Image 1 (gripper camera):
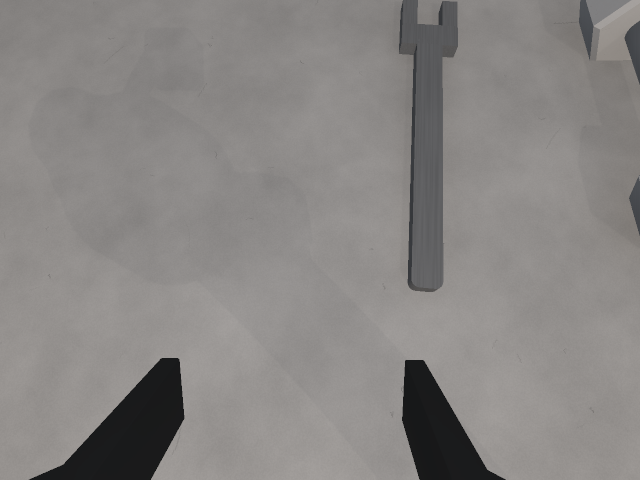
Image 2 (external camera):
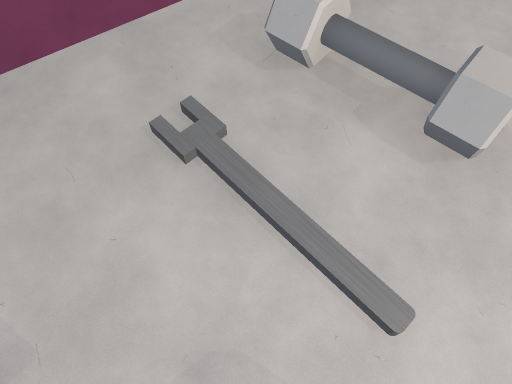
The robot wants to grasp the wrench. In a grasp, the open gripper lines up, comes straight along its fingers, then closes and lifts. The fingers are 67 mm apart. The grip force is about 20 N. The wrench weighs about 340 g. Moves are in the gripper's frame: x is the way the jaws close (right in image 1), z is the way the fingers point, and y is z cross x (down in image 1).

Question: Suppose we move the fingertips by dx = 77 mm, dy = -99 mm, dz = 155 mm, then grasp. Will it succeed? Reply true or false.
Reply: true

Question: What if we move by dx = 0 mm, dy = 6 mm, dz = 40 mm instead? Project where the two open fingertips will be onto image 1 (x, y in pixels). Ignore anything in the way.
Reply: (219, 345) and (383, 346)

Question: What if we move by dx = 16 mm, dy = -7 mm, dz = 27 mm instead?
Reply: (251, 329) and (434, 330)
